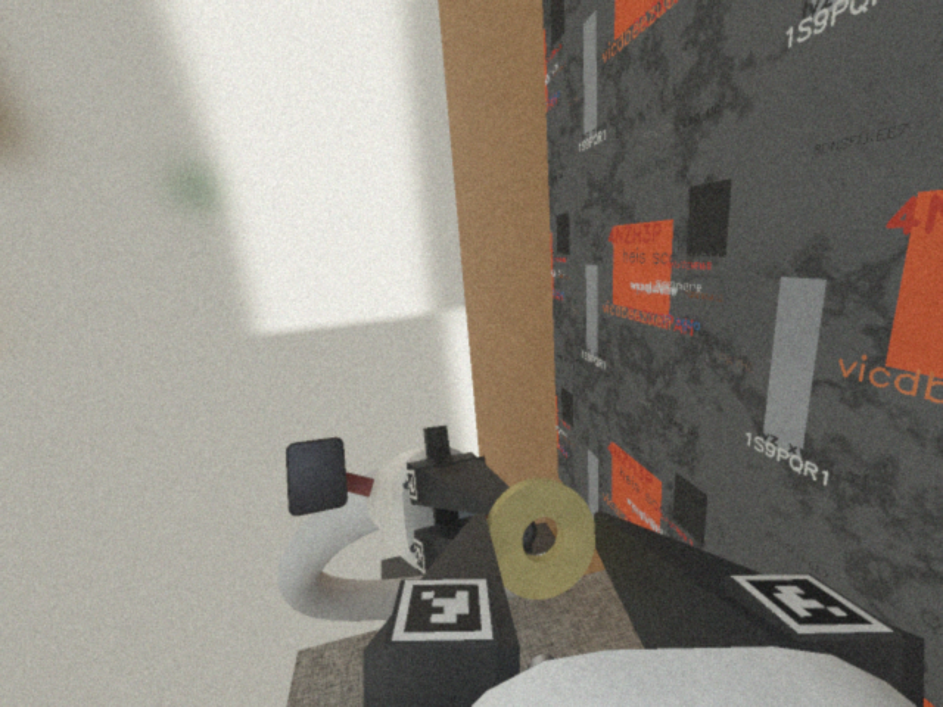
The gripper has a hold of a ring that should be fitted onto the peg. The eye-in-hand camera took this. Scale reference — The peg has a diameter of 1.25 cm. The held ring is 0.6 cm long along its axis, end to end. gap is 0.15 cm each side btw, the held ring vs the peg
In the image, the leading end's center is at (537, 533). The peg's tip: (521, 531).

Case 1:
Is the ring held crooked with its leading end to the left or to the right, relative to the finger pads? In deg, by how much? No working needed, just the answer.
left, 10°
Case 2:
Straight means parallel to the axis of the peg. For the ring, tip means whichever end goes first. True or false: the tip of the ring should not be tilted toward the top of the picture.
True
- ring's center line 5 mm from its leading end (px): (542, 539)
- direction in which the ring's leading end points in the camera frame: [-0.21, 0.04, 0.98]
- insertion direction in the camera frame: [-0.03, 0.32, 0.95]
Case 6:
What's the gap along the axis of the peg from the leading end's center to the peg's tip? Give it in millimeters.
Hard to tell when looking along the axis: about 4 to 22 mm. A side view would settle it.
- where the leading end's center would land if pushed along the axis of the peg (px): (532, 530)
